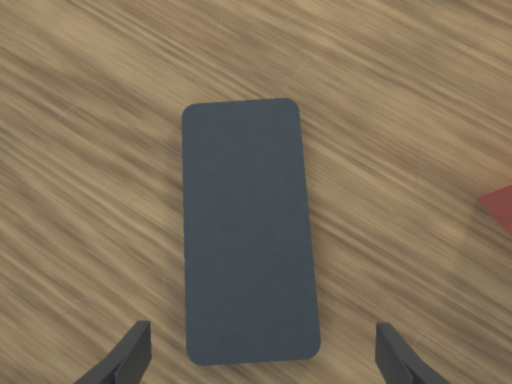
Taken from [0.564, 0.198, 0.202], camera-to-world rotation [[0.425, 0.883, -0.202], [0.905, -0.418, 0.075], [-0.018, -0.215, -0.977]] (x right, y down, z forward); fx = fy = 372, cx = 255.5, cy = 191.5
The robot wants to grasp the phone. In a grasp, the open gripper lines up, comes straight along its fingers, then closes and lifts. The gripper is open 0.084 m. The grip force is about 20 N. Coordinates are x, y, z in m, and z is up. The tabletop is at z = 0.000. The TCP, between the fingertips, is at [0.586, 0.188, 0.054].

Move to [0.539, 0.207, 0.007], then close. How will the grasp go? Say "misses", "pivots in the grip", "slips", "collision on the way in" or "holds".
holds

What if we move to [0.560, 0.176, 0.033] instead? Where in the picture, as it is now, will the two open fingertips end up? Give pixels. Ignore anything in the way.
[119, 287] and [310, 288]
